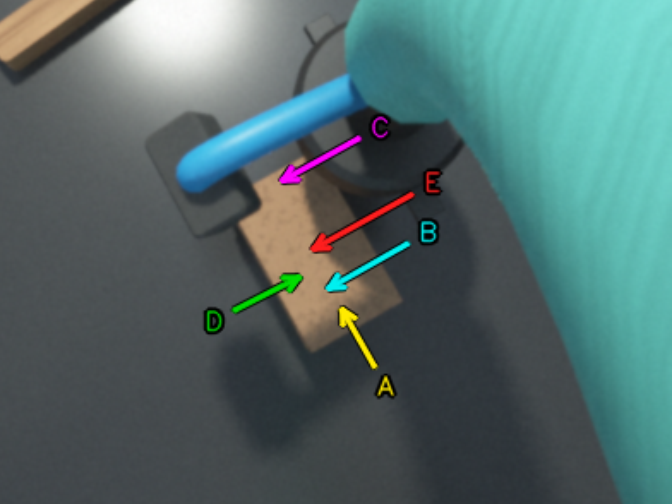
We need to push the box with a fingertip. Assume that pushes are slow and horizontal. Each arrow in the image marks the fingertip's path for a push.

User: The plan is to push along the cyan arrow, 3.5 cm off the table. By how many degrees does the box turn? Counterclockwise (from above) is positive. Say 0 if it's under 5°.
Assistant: -27
